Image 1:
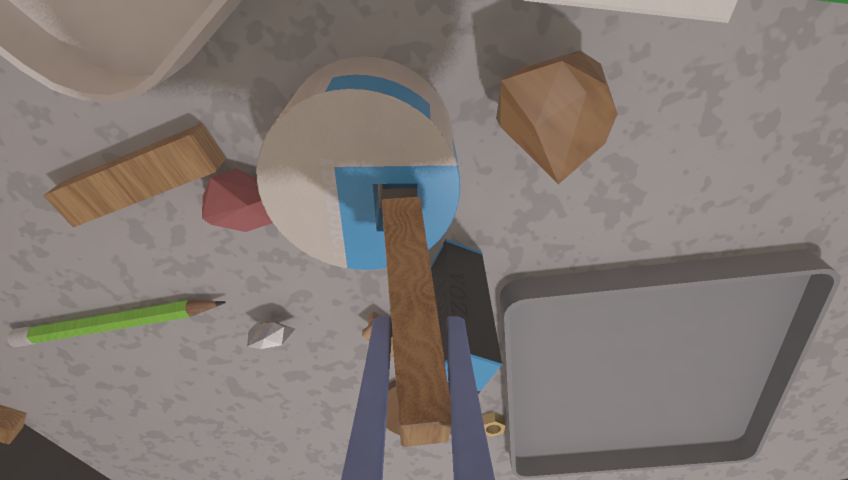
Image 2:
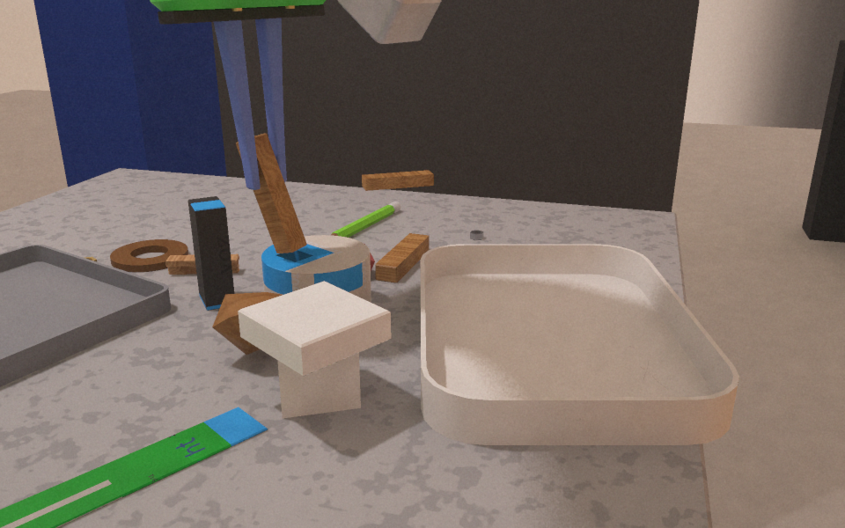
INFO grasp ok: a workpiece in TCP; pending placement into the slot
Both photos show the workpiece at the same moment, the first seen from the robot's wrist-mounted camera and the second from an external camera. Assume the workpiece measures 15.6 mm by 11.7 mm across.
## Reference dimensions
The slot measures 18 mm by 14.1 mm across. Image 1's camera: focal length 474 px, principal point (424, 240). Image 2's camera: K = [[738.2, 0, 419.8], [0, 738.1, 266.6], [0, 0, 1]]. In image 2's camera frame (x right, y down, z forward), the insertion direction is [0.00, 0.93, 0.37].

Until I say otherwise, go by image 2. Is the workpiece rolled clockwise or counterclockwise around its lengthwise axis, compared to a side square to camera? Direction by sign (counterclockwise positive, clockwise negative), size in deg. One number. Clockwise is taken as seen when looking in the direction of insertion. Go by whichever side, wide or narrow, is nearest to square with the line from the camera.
34

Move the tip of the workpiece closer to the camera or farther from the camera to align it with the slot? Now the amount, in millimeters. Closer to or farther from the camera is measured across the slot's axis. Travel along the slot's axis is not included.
farther, 2 mm

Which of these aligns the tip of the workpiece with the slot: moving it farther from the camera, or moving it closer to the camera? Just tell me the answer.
farther

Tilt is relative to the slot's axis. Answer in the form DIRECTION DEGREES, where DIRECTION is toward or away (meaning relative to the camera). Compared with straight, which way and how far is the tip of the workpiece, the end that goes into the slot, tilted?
toward 10

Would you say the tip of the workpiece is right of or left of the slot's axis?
left

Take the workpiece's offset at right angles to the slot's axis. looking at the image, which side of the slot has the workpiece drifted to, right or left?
left
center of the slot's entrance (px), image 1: (396, 208)
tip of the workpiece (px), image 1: (401, 213)
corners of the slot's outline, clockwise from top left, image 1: (372, 183), (417, 183), (418, 230), (376, 231)
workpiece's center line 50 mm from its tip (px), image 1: (417, 360)
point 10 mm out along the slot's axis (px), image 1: (394, 224)
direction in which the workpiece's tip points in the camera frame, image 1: [-0.11, -0.78, 0.61]
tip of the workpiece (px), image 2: (292, 249)
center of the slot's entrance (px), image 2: (294, 255)
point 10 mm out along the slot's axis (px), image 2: (293, 239)
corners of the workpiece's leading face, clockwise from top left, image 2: (278, 253), (291, 247), (305, 245), (292, 252)
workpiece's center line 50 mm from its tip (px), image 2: (262, 168)
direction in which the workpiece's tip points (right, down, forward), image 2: [0.30, 0.92, 0.25]
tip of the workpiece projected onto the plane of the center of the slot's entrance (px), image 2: (292, 256)
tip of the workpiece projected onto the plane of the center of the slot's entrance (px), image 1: (401, 206)

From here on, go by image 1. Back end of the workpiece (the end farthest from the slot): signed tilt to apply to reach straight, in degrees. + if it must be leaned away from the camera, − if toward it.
-17°
